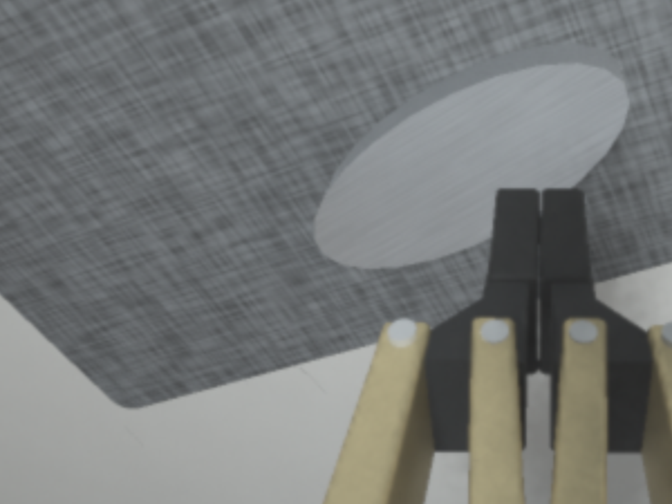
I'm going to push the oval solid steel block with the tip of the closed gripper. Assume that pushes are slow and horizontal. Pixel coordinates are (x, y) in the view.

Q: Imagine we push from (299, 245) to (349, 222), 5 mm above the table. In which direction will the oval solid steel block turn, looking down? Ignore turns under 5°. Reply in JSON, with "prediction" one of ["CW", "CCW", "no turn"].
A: {"prediction": "no turn"}
